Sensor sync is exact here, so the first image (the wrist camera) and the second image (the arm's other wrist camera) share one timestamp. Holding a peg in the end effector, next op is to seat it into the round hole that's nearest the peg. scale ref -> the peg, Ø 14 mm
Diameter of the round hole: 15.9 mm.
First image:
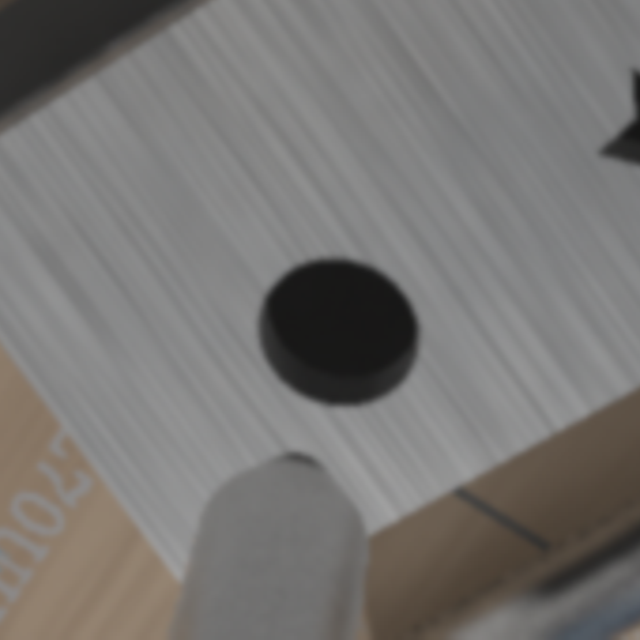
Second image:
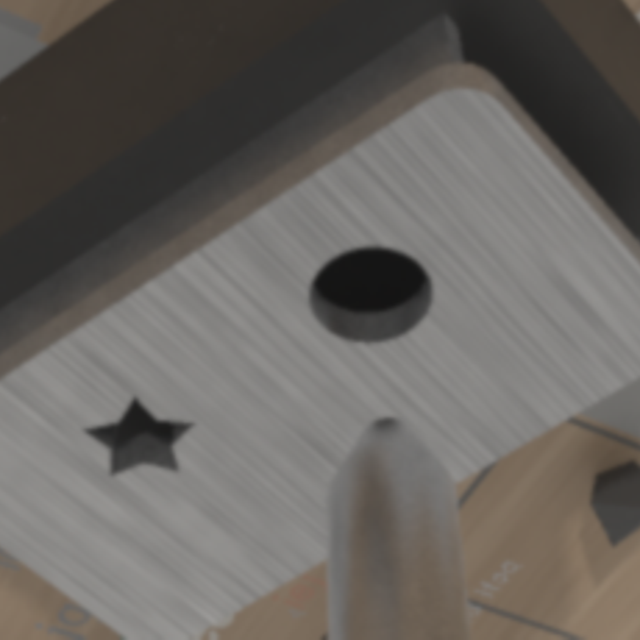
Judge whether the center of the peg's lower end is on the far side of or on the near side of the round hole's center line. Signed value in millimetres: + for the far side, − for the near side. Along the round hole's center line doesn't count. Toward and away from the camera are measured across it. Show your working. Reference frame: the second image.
The second image: tip at x=387, y=437, round hole at x=371, y=295
The first image: tip at x=296, y=484, round hole at x=338, y=333
Let g be the gap along the axis, d the offset away from the second image's camera, and s the offset to the right in the second image
s ≈ 1.0 mm
In the second image it looks 15.7 mm out along the axis: 0.65 g + 0.76 d = 15.7
In the first image it looks 12.9 mm out along the axis: 0.49 g - 0.86 d + 0.17 s = 12.9
Solving: g = 24.9 mm, d = -0.6 mm
Answer: -0.6
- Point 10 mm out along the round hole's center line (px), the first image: x=327, y=386
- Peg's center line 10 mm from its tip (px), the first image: x=280, y=554
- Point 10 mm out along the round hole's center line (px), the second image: x=374, y=350
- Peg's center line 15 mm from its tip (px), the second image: x=394, y=545
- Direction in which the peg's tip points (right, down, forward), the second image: [-0.08, -0.48, 0.88]
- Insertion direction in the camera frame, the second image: [-0.08, -0.48, 0.88]
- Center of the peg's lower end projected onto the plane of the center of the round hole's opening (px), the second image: x=378, y=291
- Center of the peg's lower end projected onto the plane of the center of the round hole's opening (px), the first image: x=327, y=338

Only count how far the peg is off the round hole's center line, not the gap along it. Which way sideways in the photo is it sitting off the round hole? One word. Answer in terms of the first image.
left

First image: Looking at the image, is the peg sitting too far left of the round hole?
Yes
